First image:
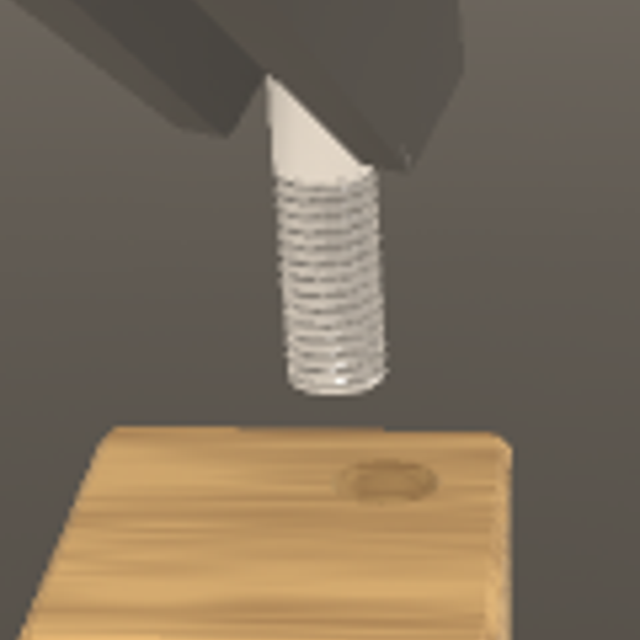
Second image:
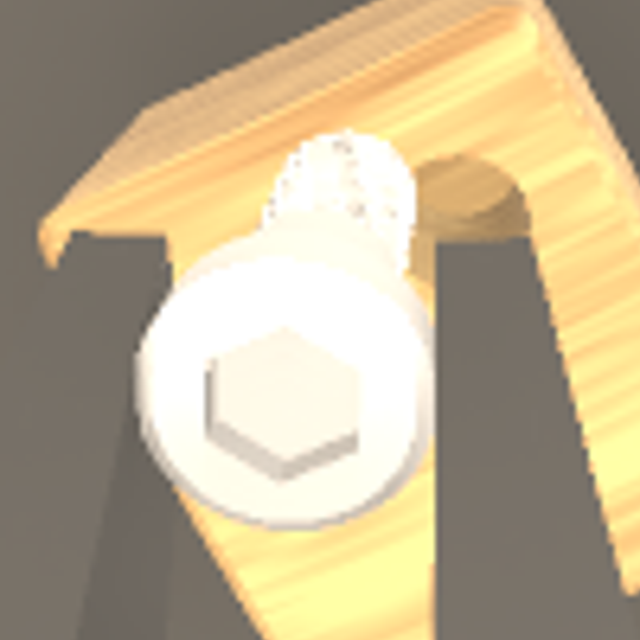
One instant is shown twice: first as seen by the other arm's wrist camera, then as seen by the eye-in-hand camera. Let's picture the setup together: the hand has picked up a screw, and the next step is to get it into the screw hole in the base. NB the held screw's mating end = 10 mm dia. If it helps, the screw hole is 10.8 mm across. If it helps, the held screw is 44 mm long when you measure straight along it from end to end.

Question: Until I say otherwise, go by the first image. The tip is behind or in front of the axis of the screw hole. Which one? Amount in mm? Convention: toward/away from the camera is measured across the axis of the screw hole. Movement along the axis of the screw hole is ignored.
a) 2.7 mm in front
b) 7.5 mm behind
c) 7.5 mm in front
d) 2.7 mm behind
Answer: b
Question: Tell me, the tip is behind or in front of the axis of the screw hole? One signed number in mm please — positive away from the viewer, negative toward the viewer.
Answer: 7.5
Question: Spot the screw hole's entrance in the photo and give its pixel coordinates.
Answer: [384, 481]
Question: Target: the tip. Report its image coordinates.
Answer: [337, 376]
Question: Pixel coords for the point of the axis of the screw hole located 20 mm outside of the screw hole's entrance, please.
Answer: [381, 292]
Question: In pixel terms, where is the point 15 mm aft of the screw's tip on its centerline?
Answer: [328, 235]
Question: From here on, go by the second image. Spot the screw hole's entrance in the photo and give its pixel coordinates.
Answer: [458, 223]
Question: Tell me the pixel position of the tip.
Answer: [347, 194]
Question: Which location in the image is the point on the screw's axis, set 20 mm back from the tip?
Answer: [323, 273]
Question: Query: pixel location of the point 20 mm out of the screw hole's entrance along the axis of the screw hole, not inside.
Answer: [456, 290]
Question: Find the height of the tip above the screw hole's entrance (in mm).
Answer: 8.2
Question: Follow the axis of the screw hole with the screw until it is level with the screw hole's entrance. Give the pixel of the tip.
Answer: [354, 171]
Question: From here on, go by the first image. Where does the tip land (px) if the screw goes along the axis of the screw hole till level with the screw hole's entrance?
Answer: [339, 451]
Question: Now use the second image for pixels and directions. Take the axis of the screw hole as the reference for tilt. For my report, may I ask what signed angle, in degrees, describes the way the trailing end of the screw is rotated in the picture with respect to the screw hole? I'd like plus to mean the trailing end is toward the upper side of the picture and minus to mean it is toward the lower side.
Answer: -2°
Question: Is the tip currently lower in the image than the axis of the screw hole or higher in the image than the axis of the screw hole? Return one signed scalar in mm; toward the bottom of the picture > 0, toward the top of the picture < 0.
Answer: -4.0
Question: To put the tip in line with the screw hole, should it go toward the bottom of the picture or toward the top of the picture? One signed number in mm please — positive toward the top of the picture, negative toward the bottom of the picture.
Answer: -4.0
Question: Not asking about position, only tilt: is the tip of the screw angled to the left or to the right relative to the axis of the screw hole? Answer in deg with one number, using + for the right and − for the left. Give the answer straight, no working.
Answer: 1
